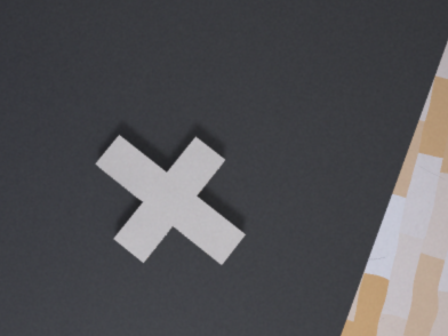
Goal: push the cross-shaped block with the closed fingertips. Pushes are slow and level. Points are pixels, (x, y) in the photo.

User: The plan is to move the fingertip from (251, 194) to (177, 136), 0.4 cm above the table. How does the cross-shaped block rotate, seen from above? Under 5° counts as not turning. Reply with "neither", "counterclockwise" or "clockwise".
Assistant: counterclockwise
